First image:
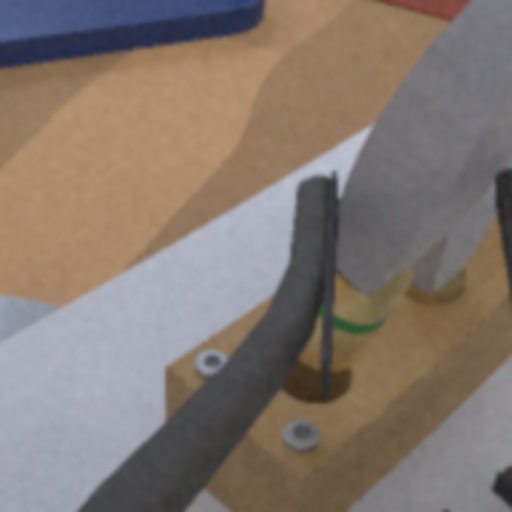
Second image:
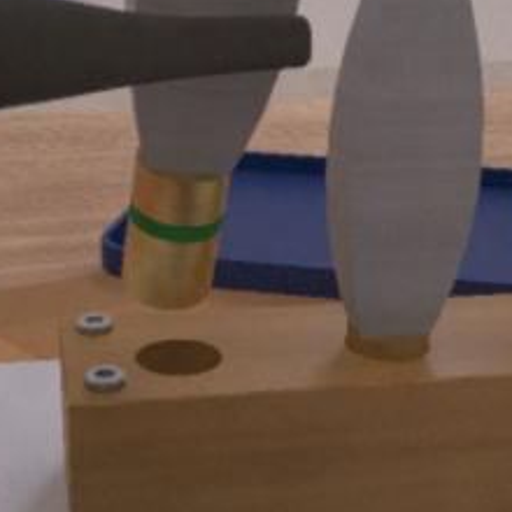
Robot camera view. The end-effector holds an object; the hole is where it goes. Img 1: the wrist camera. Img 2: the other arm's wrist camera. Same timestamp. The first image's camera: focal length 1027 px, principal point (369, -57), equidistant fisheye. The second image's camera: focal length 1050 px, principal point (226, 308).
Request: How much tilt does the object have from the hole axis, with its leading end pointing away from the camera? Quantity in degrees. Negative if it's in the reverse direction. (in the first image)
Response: 4
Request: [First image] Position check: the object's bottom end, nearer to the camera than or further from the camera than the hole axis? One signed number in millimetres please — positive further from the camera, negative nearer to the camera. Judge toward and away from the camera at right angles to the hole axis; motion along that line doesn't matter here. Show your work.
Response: The first image: leading end at (322, 339), hole at (313, 374)
The second image: leading end at (165, 284), hole at (178, 356)
Let g be the gap along the axis, d the offset away from the first image's camera, and s the offset to the right in the first image
s ≈ 0.5 mm
In the first image it looks 5.7 mm out along the axis: 0.64 g + 0.77 d = 5.7
In the second image it looks 10.3 mm out along the axis: 0.91 g + 0.29 d - 0.3 s = 10.3
Solving: g = 12.4 mm, d = -2.9 mm
Answer: -2.9
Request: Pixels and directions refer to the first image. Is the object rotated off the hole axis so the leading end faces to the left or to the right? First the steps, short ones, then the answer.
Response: Leading end at (322, 339)
50 mm back along its center line: (461, 119)
If it were straight, that would be at (363, 76)
The difference has a component of 102.1 px to the right
At about 7.93 px/mm, that's 102.1 / 7.93 = 12.9 mm
Its rear end leans asin(12.9 / 50) = 15° that way, so its leading end points to the left
Answer: Left
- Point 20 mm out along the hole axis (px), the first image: (326, 292)
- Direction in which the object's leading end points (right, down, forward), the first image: [-0.38, 0.79, 0.49]
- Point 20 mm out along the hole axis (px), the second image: (178, 228)
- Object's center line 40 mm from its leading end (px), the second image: (205, 13)
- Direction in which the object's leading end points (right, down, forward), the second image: [-0.15, 0.80, 0.57]
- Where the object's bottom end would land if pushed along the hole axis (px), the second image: (166, 363)
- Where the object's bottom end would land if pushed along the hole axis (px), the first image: (314, 388)
